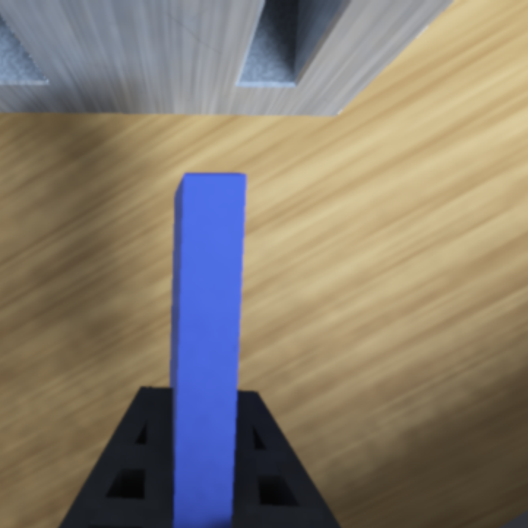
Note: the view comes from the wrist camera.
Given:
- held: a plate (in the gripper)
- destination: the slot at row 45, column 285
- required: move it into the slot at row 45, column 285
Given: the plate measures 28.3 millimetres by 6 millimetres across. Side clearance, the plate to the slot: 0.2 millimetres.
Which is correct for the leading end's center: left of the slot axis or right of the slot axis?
Left
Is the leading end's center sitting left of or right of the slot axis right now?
Left
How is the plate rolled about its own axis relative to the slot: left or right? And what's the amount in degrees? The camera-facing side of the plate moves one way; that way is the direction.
Right, 2°
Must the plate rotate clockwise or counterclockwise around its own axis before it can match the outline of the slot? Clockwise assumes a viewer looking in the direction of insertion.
Counterclockwise
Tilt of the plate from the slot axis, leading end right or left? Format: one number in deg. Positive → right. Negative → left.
-1
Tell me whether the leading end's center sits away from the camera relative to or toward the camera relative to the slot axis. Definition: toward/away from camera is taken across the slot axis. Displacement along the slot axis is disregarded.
Away
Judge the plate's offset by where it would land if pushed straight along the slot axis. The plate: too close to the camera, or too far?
Too far
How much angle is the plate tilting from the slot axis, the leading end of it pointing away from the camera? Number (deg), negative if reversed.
-3
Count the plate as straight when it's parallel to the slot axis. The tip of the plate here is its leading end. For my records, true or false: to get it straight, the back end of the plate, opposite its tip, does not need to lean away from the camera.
True
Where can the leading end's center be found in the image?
[204, 184]
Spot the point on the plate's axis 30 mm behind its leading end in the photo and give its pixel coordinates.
[195, 431]
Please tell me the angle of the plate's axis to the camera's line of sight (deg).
86°
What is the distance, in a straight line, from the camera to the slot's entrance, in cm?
7.2 cm
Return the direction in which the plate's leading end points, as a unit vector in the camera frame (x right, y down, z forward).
[0.01, -0.99, -0.17]
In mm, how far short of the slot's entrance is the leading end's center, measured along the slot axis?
11.8 mm
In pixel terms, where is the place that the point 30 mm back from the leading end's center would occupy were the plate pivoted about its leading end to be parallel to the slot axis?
[192, 434]
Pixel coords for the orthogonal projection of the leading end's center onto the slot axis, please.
[277, 171]
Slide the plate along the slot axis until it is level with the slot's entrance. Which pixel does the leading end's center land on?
[209, 78]
